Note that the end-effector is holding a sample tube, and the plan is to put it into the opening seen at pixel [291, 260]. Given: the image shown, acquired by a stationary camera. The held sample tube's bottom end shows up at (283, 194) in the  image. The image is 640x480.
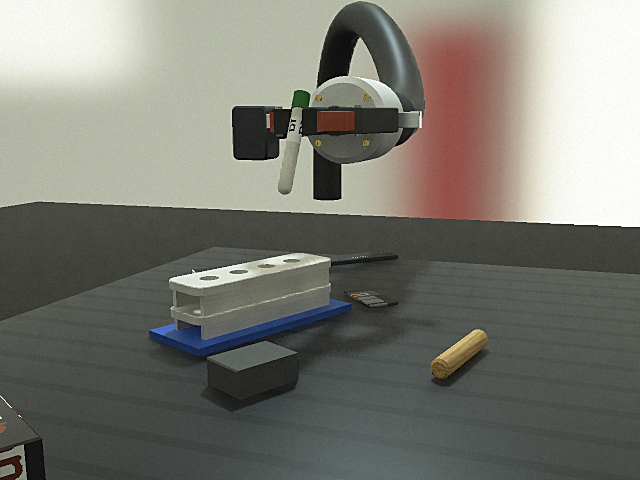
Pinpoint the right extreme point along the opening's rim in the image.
(300, 260)
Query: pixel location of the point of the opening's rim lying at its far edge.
(291, 258)
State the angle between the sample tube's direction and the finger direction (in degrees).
64.1°
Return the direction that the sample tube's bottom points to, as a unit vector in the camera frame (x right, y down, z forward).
[-0.16, 0.96, -0.24]
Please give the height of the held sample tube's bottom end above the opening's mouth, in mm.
39.3 mm
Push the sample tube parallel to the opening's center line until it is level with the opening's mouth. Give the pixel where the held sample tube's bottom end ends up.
(285, 263)
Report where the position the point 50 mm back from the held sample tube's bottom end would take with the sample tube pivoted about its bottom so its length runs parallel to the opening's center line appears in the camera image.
(281, 102)
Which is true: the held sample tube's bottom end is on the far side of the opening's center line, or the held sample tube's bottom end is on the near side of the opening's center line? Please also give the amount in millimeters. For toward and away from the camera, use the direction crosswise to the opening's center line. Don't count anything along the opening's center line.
Can't tell exactly from this view: somewhere between 11.0 mm to the near side and 2.0 mm to the far side. I'd look again from closer, or from another side.
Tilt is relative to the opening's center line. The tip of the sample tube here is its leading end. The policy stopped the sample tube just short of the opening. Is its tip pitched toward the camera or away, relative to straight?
Its tip is pitched toward the camera.
